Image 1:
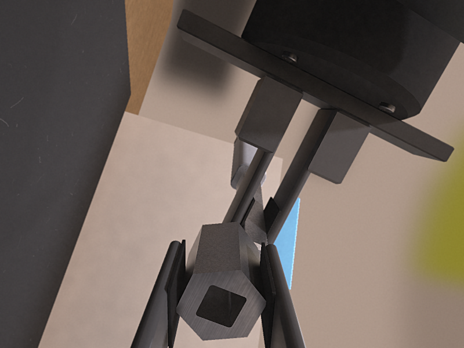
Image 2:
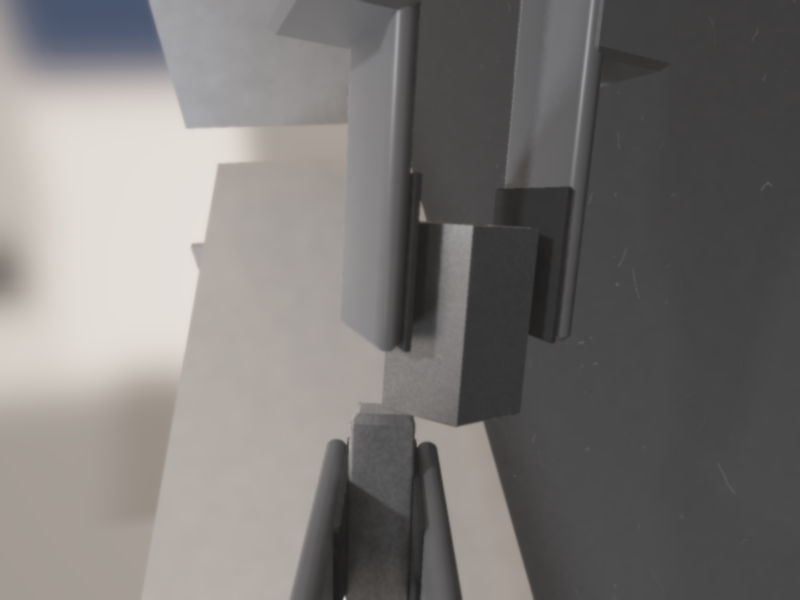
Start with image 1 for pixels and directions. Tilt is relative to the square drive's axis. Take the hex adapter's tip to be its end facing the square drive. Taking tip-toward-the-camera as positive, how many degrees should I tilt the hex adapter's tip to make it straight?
8.6 degrees

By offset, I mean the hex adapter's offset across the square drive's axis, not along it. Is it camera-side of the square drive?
Yes.

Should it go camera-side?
No.

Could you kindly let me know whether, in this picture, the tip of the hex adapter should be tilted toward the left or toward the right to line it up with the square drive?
The tip should be tilted toward the right.

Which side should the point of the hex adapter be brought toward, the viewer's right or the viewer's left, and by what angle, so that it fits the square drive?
The viewer's right, 2.5°

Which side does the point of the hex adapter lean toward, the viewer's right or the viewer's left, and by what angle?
The viewer's left, 2.5°

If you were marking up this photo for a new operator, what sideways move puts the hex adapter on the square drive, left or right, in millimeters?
Right, 9.1 mm
